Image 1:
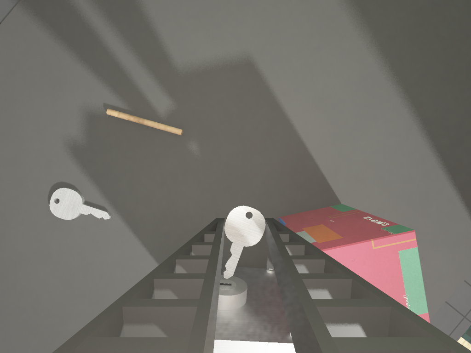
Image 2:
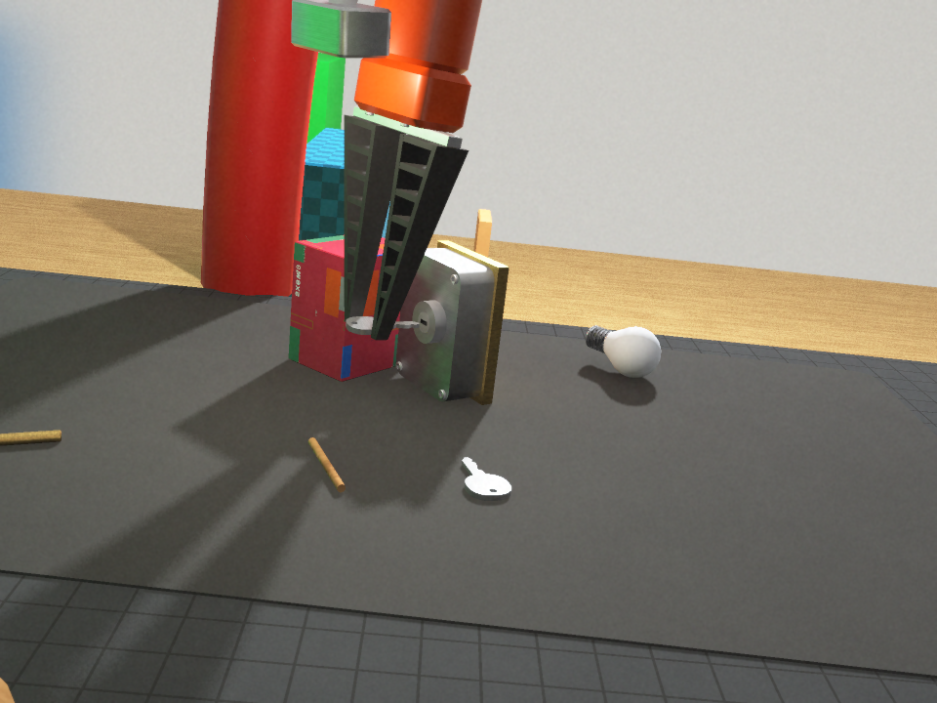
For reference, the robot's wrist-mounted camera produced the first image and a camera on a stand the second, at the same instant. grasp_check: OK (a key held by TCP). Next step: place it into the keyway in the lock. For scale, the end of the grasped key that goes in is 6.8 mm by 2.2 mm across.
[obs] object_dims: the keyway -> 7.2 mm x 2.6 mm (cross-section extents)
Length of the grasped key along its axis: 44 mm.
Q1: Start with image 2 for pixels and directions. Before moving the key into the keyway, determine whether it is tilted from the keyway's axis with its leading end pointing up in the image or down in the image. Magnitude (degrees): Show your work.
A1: Leading end at (418, 325)
30 mm back along its center line: (369, 325)
If it were straight, that would be at (374, 329)
The difference has a component of 4.5 px up in the image
At about 1.73 px/mm, that's 4.5 / 1.73 = 2.6 mm
Its tail end leans asin(2.6 / 30) = 5° that way, so its leading end points down in the image
Answer: Down, 5 degrees

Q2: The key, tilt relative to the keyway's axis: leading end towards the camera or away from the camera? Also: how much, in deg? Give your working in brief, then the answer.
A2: Leading end at (418, 325)
30 mm back along its center line: (369, 325)
If it were straight, that would be at (374, 329)
The difference has a component of 6.6 px away from the camera
At about 0.85 px/mm, that's 6.6 / 0.85 = 7.8 mm
Its tail end leans asin(7.8 / 30) = 15° that way, so its leading end points towards the camera
Answer: Towards, 15 degrees

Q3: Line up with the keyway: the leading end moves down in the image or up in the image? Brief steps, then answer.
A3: Leading end at (418, 325), keyway at (423, 322)
Gap along the axis ≈ 3.4 mm
Pushed straight in, it lands at (423, 324)
Its miss has a component of 2.1 px down in the image
Scale that way ≈ 1.68 px/mm
Offset = 2.1 / 1.68 = 1.2 mm
Answer: Up
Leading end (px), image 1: (225, 277)
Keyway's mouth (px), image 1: (225, 284)
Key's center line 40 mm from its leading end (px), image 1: (249, 213)
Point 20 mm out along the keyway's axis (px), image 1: (227, 250)
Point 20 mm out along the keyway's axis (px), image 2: (394, 325)
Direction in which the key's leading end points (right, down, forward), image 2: [0.94, -0.02, 0.34]
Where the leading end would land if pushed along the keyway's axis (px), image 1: (225, 283)
